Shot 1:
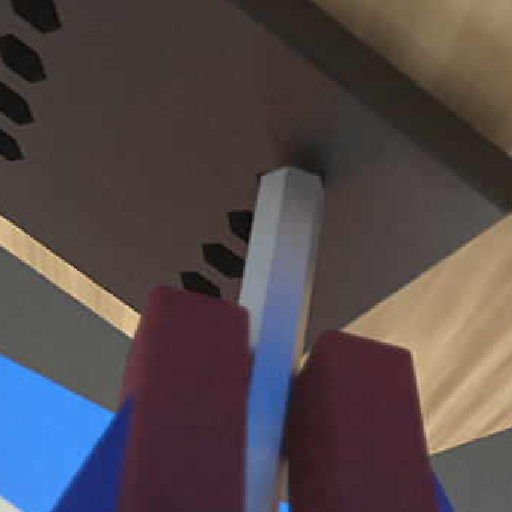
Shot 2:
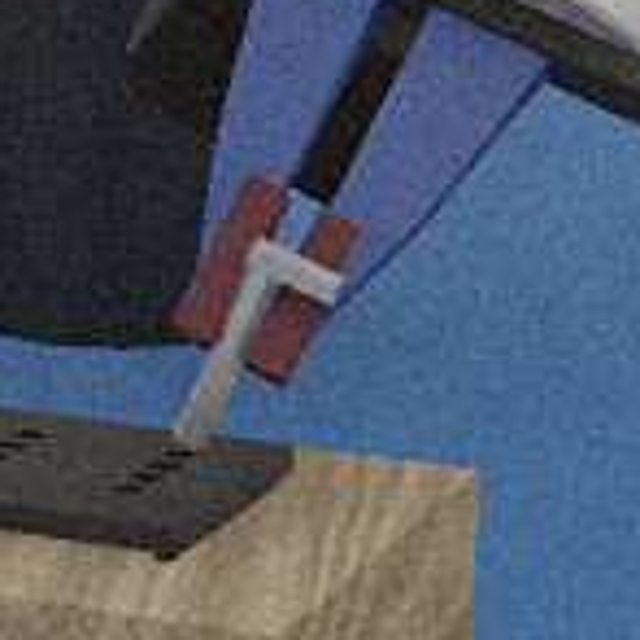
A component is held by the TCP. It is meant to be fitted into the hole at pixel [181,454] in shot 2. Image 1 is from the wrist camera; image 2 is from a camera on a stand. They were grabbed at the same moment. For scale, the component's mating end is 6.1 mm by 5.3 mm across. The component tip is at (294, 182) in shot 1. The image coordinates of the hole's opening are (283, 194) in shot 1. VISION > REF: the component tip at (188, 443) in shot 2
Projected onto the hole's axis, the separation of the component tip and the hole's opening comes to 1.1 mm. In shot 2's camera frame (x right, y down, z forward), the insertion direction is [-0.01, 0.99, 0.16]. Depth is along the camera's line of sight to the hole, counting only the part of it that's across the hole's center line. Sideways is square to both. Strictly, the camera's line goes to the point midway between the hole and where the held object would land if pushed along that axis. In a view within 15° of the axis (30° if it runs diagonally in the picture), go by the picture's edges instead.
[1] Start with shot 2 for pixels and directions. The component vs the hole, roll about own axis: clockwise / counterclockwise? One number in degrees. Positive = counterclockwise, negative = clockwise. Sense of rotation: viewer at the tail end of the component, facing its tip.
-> +4
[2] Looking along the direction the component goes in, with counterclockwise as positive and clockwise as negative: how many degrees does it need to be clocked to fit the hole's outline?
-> -4°
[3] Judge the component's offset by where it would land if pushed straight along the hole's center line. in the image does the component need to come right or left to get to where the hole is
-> left
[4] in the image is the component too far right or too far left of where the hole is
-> too far right
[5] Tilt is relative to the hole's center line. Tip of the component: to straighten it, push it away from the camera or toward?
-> Toward
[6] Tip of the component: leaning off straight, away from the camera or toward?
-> Away
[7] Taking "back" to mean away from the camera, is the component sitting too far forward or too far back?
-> too far back
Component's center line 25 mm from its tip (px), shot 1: (251, 449)
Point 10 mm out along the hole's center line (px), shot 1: (231, 270)
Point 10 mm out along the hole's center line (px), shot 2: (182, 398)
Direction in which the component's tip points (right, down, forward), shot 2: [-0.34, 0.89, 0.31]
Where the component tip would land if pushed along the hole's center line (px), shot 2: (188, 449)
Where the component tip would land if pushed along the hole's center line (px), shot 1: (299, 174)
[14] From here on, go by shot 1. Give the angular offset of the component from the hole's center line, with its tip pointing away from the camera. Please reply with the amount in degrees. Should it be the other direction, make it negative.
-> -2
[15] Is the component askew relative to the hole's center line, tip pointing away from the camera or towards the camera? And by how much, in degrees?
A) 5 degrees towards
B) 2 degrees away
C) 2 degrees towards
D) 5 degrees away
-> C
